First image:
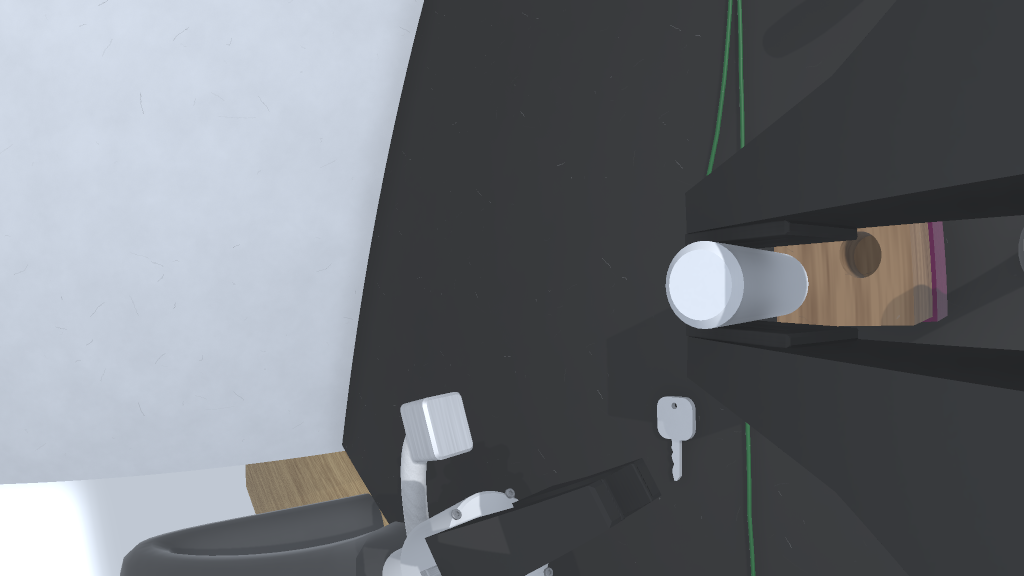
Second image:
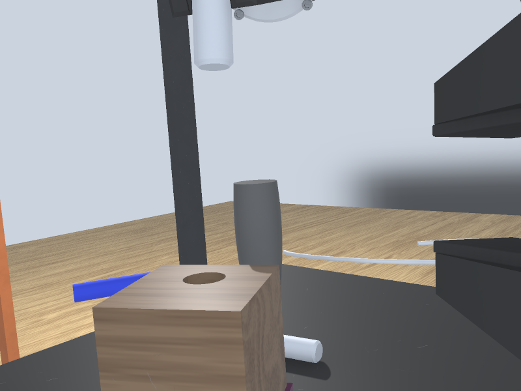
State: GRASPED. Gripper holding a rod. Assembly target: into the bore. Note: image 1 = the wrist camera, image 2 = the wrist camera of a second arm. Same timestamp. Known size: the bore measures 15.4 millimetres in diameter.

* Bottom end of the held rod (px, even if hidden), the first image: (781, 284)
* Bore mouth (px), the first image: (860, 254)
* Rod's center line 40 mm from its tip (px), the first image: (706, 284)
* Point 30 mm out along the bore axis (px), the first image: (833, 250)
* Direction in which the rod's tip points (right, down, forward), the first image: [0.71, -0.01, 0.70]
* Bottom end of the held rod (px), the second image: (214, 67)
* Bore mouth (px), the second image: (204, 278)
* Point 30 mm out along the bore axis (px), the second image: (197, 194)
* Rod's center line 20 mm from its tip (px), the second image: (212, 7)
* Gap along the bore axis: 72.8 mm
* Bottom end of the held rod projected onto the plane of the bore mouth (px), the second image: (229, 277)
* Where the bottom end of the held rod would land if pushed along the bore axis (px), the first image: (864, 282)
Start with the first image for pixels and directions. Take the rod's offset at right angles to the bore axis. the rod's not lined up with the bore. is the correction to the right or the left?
to the left
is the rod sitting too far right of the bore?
yes
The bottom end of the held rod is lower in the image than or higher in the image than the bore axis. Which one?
Lower
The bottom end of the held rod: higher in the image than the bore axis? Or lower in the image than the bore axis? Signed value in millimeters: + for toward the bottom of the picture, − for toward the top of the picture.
+9.2
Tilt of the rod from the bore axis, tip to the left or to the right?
Left
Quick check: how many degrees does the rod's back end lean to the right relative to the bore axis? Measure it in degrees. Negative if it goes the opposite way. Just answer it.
+7
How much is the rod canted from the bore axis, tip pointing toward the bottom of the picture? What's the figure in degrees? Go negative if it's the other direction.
0
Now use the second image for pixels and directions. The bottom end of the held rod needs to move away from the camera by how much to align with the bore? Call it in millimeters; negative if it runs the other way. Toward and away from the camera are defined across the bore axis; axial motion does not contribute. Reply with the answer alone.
+2.5
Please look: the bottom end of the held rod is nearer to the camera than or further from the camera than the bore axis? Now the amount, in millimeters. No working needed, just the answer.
Nearer, 2.5 mm
